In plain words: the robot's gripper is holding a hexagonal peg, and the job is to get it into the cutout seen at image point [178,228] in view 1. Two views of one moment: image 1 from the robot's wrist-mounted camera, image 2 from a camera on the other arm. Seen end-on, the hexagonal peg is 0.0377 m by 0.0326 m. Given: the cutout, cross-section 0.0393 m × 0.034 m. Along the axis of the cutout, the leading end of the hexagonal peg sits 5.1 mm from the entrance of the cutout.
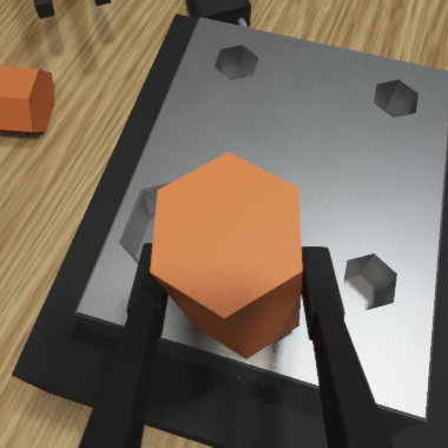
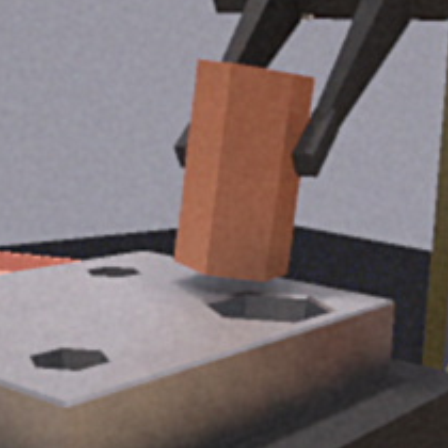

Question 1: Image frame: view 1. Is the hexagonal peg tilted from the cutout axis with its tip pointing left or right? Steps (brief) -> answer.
Tip at (246, 294)
50 mm back along its center line: (232, 248)
If it were straight, that would be at (251, 239)
The difference has a component of 19.7 px left
At about 4.08 px/mm, that's 19.7 / 4.08 = 4.8 mm
Its tail end leans asin(4.8 / 50) = 6° that way, so its tip points right
Answer: right

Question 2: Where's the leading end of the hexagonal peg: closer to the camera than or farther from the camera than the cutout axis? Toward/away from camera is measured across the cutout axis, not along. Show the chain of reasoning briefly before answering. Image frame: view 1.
View 1: tip at (246, 294), cutout at (178, 228)
View 2: tip at (230, 267), cutout at (268, 306)
Let g be the gap along the axis, d the offset away from view 1's camera, and s the offset to the right in view 1
s ≈ 20.6 mm
In view 1 it looks -25.1 mm out along the axis: 0.37 g + 0.92 d - 0.13 s = -25.1
In view 2 it looks 12.2 mm out along the axis: 0.97 g - 0.23 d + 0.06 s = 12.2
Solving: g = 5.0 mm, d = -26.4 mm
Answer: closer

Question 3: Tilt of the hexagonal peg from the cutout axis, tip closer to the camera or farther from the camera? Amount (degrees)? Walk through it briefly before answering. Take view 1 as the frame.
Tip at (246, 294)
50 mm back along its center line: (232, 248)
If it were straight, that would be at (251, 239)
The difference has a component of 6.0 px closer to the camera
At about 3.99 px/mm, that's 6.0 / 3.99 = 1.5 mm
Its tail end leans asin(1.5 / 50) = 2° that way, so its tip points farther from the camera
Answer: 2° farther

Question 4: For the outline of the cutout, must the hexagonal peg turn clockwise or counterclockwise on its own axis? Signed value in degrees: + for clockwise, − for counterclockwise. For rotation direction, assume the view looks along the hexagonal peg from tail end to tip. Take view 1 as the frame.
15
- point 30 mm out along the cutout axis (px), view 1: (170, 192)
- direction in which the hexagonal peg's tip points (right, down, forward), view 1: [0.08, 0.53, 0.85]
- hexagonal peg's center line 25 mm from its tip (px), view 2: (240, 193)
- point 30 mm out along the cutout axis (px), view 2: (272, 207)
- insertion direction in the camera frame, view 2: [-0.05, 0.97, 0.25]
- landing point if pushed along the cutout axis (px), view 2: (230, 282)
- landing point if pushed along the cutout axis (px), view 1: (246, 298)

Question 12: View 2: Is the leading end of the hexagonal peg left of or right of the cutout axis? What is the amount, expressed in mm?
12.3 mm left

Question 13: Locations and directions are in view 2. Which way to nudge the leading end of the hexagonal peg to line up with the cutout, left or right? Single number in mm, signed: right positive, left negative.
12.3

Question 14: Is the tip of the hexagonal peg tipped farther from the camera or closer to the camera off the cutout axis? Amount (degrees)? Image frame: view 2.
0°
